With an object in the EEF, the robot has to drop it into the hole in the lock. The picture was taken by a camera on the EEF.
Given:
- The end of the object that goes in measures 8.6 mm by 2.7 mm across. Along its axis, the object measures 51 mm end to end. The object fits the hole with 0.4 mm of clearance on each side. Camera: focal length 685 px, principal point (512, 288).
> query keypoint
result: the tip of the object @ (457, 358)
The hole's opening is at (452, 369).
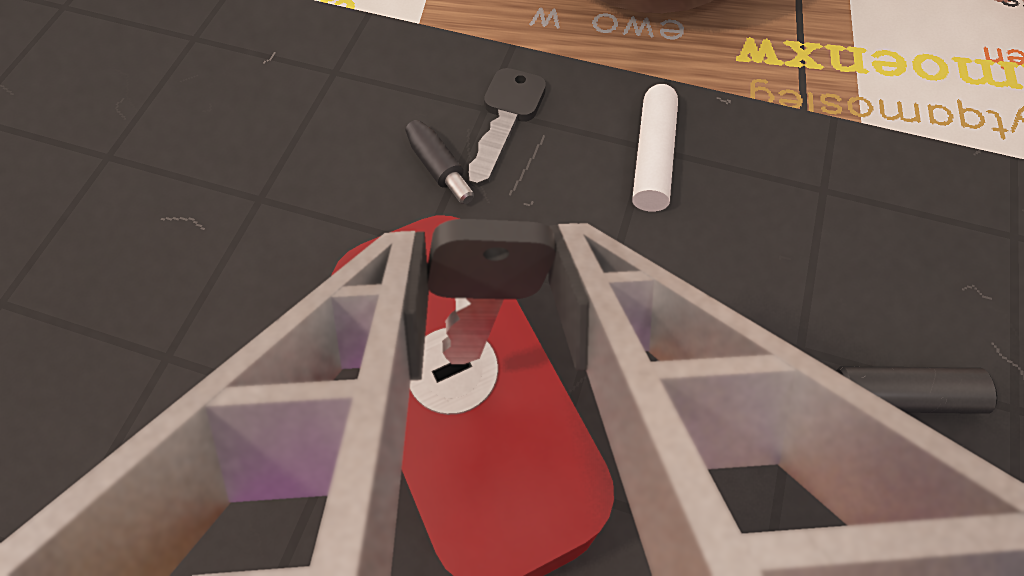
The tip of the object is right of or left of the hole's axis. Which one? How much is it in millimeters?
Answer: 1.8 mm right
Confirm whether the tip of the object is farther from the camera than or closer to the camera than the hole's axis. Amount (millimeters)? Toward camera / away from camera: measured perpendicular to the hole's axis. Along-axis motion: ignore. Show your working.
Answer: Tip at (457, 358), hole at (452, 369)
Gap along the axis ≈ 17.0 mm
Pushed straight in, it lands at (464, 384)
Its miss has a component of 17.8 px closer to the camera
Scale that way ≈ 3.97 px/mm
Offset = 17.8 / 3.97 = 4.5 mm
So: 4.5 mm closer
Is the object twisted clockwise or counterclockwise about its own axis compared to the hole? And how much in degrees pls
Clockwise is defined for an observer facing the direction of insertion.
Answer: 22° clockwise
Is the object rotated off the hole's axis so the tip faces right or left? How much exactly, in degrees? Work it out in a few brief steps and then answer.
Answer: Tip at (457, 358)
50 mm back along its center line: (498, 234)
If it were straight, that would be at (427, 236)
The difference has a component of 69.2 px right
At about 6.65 px/mm, that's 69.2 / 6.65 = 10.4 mm
Its top leans asin(10.4 / 50) = 12° that way, so its tip points left
So: 12° left
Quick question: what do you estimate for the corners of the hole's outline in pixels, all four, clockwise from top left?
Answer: (431, 371), (466, 355), (472, 366), (436, 383)
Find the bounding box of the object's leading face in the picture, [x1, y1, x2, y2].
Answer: [451, 352, 463, 363]
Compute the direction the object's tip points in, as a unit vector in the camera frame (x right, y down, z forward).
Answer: [-0.19, 0.46, 0.87]
